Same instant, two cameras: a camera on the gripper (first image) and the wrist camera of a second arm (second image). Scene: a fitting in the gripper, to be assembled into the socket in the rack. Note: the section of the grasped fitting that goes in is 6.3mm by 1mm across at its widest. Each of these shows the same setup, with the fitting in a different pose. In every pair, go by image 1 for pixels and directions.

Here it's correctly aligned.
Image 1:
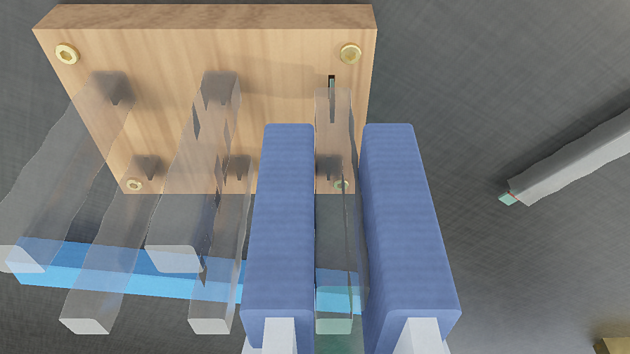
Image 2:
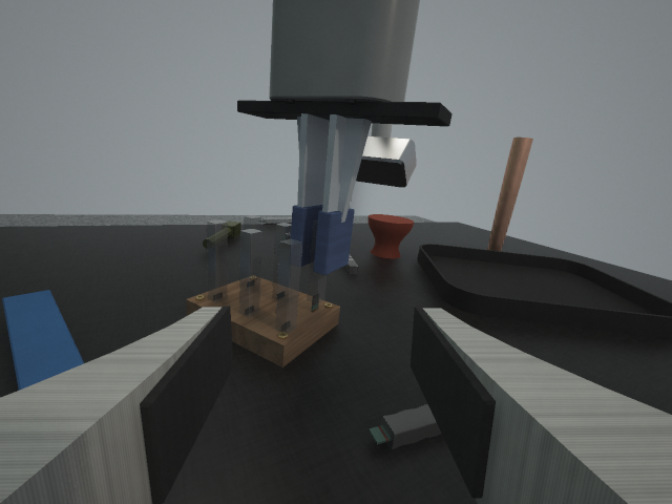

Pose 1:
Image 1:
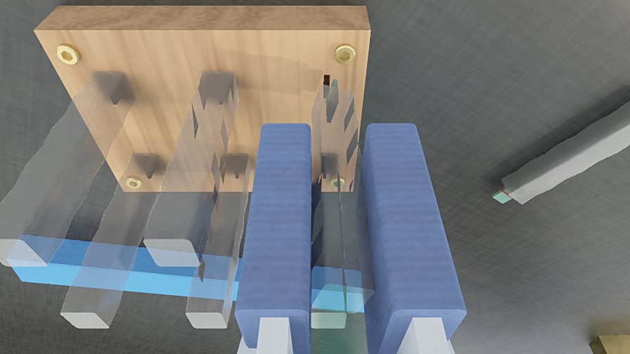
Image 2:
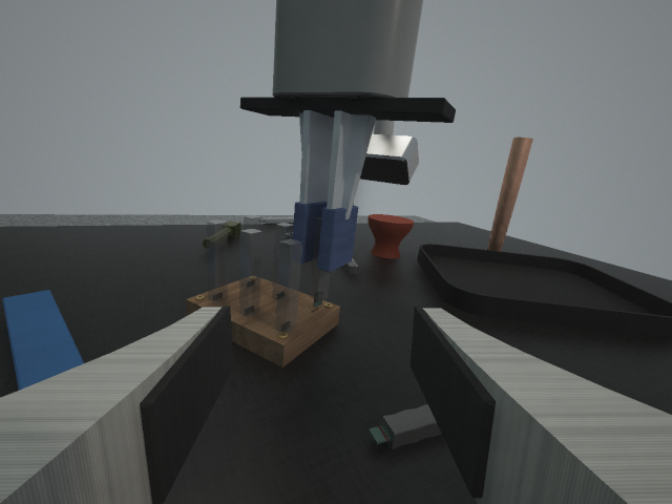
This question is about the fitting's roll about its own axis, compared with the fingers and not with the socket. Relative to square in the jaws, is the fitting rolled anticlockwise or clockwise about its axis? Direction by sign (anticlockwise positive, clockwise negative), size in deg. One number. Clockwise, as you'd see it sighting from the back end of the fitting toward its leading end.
-16
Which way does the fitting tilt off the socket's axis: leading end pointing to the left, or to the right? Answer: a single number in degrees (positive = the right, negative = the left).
0
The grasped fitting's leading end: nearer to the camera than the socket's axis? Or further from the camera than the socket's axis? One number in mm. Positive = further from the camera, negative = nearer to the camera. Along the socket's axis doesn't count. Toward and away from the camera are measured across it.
-1.1
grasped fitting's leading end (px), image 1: (331, 89)
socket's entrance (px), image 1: (326, 87)

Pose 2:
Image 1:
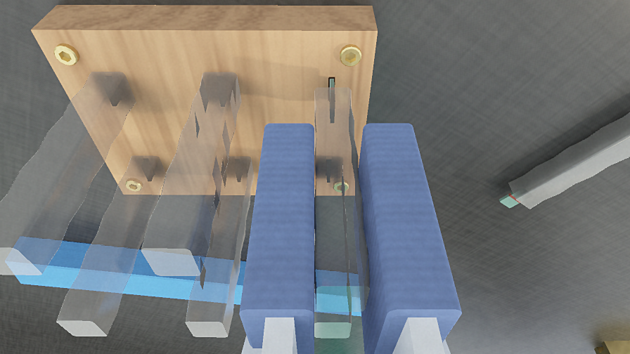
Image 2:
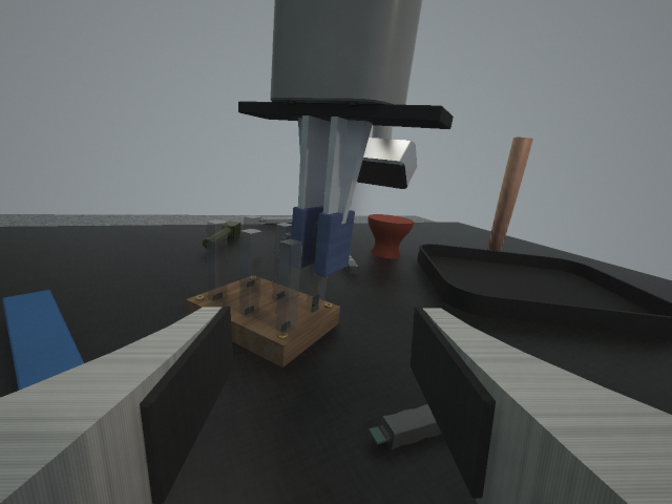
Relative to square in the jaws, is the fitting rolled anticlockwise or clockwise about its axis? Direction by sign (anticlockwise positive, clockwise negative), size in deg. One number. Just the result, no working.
0
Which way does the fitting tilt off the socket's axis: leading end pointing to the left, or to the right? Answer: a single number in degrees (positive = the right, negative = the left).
0
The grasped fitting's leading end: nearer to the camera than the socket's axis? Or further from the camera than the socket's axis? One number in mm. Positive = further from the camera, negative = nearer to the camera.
0.0
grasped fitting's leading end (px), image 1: (331, 89)
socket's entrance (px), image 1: (331, 89)
